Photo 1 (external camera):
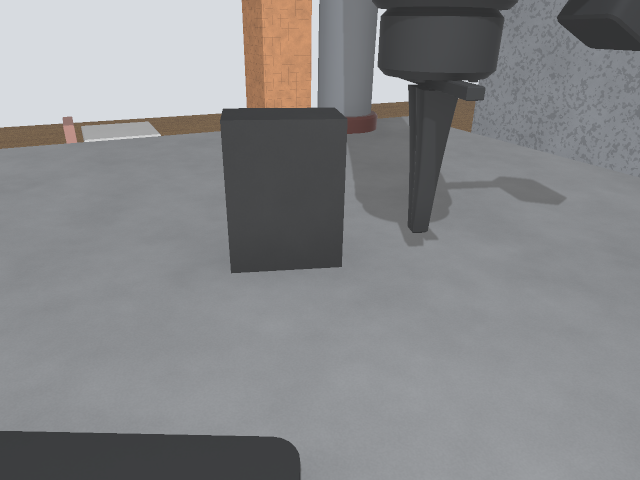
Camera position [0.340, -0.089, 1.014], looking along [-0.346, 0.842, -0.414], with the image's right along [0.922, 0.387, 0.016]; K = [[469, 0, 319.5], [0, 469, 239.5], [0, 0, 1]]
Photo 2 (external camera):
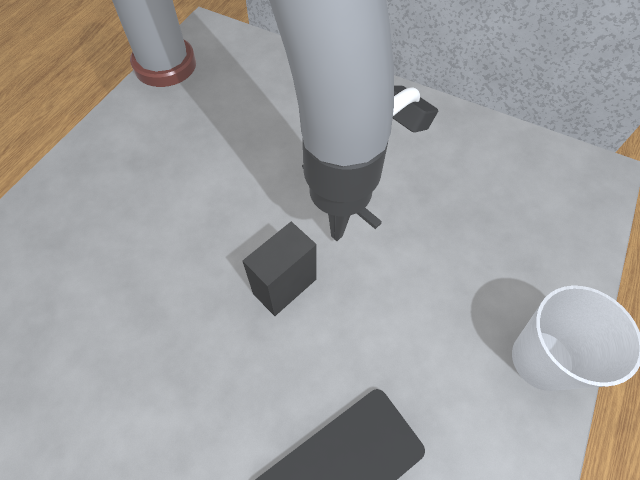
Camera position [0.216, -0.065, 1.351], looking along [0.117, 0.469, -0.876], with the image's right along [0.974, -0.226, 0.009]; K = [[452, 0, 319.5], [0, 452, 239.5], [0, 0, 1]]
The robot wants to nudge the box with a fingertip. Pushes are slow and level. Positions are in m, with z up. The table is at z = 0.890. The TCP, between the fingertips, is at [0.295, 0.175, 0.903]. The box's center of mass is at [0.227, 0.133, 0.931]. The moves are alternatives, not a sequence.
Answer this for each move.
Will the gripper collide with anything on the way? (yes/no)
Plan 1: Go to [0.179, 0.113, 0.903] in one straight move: yes
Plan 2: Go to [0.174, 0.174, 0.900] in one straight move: yes
